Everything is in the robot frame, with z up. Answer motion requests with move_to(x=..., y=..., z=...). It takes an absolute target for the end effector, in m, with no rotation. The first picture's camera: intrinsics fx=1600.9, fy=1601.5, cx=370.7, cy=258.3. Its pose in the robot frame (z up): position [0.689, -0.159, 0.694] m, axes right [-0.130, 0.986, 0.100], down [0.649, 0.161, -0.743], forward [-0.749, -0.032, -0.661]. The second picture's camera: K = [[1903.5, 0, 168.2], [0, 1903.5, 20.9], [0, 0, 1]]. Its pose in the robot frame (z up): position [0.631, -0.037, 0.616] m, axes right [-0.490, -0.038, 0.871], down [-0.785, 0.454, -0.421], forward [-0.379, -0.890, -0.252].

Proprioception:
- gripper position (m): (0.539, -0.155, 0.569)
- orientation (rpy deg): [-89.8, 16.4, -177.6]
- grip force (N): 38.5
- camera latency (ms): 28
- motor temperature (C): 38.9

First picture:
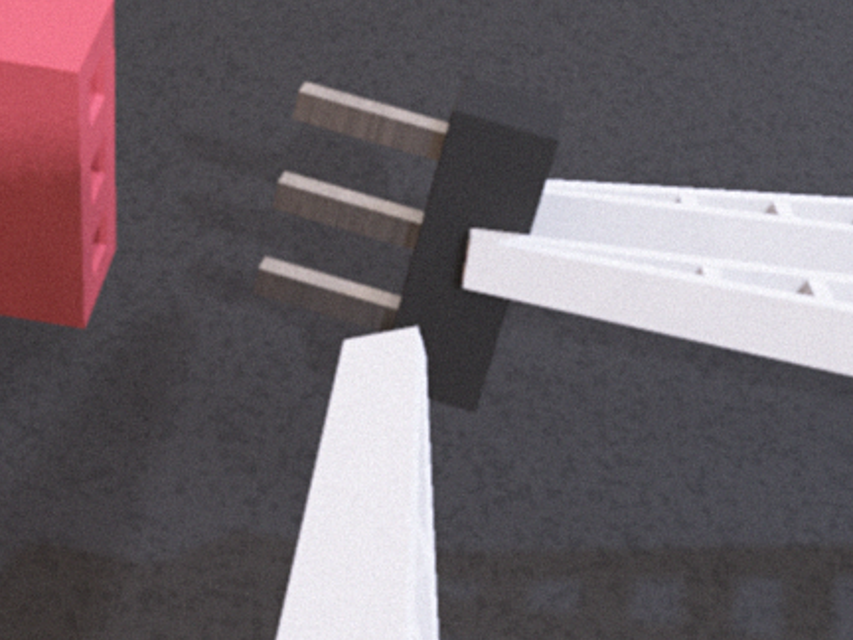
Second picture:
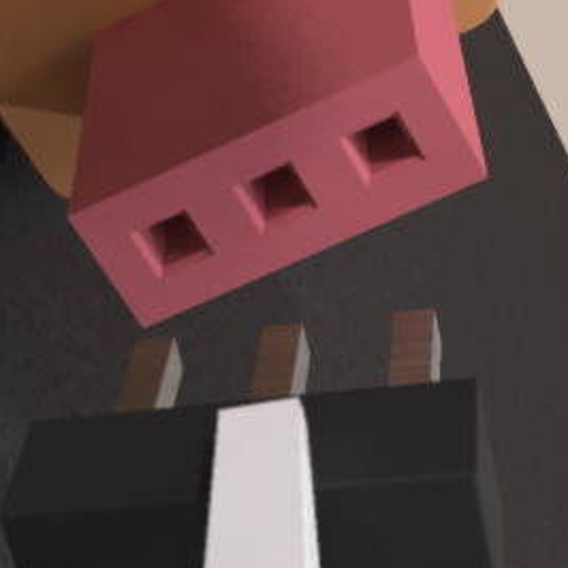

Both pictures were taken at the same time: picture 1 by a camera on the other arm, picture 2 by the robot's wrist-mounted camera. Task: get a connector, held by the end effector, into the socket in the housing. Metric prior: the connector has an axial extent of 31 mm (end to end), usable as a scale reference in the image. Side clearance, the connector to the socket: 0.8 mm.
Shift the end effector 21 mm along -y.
move_to(x=0.539, y=-0.176, z=0.569)

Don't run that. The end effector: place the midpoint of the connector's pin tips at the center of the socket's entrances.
move_to(x=0.541, y=-0.177, z=0.569)
